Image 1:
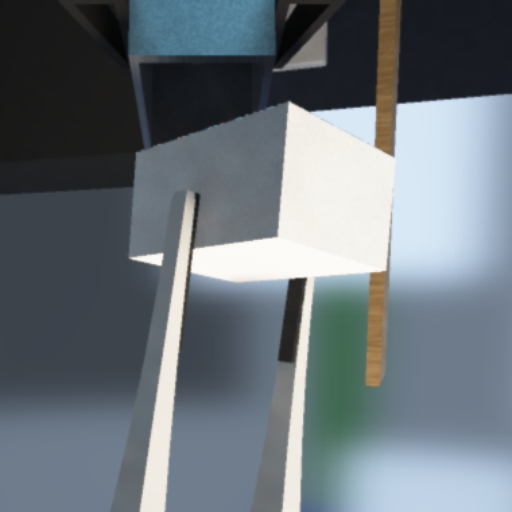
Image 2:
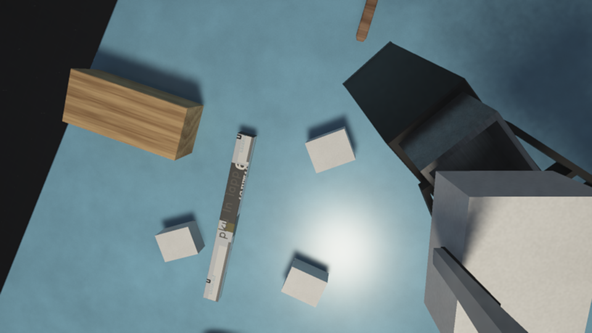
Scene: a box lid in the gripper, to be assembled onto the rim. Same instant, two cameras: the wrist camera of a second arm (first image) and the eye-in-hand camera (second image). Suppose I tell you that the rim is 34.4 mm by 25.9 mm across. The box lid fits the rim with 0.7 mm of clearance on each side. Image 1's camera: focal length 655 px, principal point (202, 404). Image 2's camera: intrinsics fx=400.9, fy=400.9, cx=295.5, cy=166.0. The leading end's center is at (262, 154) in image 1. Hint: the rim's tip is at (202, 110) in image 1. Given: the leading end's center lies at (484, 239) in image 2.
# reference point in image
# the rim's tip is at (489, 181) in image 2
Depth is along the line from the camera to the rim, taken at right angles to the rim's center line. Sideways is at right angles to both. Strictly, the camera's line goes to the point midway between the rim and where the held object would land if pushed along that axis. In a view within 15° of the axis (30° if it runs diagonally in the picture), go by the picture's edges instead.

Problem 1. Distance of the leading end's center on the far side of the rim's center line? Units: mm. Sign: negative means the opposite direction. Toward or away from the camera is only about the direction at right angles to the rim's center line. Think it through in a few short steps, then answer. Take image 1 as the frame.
Image 1: leading end at (262, 154), rim at (202, 110)
Image 2: leading end at (484, 239), rim at (489, 181)
Let g be the gap along the axis, d the offset away from image 1's camera, and s the offset to the right in image 1
s ≈ 11.8 mm
In image 1 it looks 7.7 mm out along the axis: 0.85 g + 0.52 d - 0.02 s = 7.7
In image 2 it looks 10.4 mm out along the axis: 0.63 g - 0.77 d - 0.06 s = 10.4
Solving: g = 12.1 mm, d = -4.5 mm
Answer: -4.5
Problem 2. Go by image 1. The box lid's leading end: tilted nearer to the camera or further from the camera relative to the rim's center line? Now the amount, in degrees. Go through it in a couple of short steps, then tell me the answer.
Leading end at (262, 154)
20 mm back along its center line: (253, 258)
If it were straight, that would be at (263, 254)
The difference has a component of 5.8 px further from the camera
At about 1.83 px/mm, that's 5.8 / 1.83 = 3.2 mm
Its rear end leans asin(3.2 / 20) = 9° that way, so its leading end points nearer to the camera
Answer: 9 deg nearer
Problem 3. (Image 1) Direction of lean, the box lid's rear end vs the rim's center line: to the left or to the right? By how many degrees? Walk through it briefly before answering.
Leading end at (262, 154)
20 mm back along its center line: (253, 258)
If it were straight, that would be at (263, 254)
The difference has a component of 8.9 px to the left
At about 5.24 px/mm, that's 8.9 / 5.24 = 1.7 mm
Its rear end leans asin(1.7 / 20) = 5° that way, so its leading end points to the right
Answer: 5 deg left
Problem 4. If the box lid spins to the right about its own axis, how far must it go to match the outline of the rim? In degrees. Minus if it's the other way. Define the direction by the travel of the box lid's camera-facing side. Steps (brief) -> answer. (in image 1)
Across its leading end, its midline runs from (194, 172) to (347, 131)
Matched to the rim, that would run from (254, 184) to (272, 112)
So it's rolled about 43° to the right
Answer: -43
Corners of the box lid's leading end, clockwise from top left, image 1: (136, 151), (289, 99), (395, 157), (243, 190)
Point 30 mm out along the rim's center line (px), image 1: (202, 253)
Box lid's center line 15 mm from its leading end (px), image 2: (513, 265)
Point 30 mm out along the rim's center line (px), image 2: (555, 241)
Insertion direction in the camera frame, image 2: [-0.06, -0.42, 0.91]
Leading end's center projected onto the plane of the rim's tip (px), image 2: (465, 216)
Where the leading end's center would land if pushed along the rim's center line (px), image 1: (261, 95)
